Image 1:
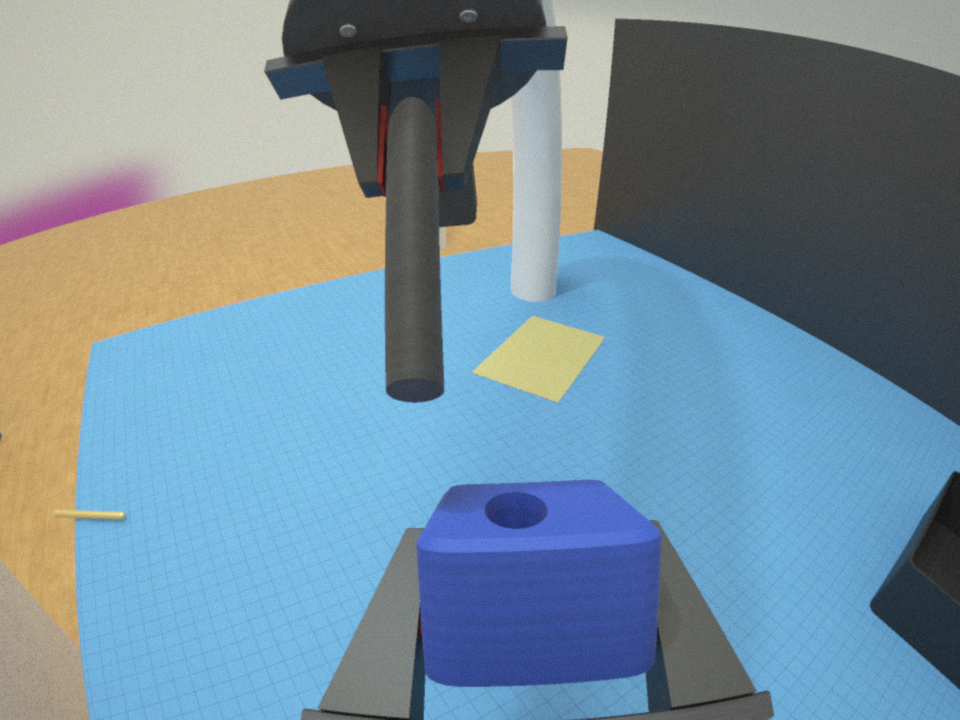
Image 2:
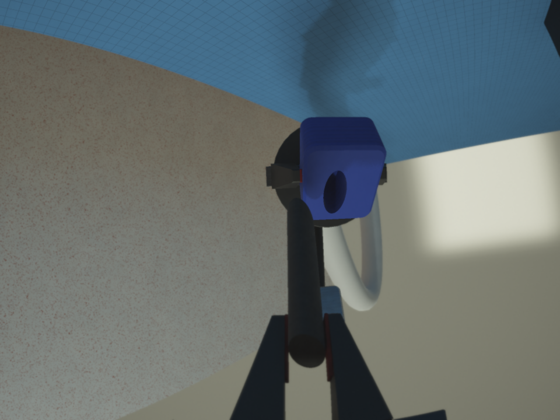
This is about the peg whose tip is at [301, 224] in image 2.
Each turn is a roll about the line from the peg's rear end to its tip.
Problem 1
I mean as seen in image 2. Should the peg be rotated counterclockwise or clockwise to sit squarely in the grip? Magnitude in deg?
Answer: Clockwise, 8°

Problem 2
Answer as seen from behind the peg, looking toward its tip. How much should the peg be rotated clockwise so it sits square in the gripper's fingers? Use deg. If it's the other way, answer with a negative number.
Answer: +8

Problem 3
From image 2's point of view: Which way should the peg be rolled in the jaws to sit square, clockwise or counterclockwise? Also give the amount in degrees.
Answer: Clockwise, 8°
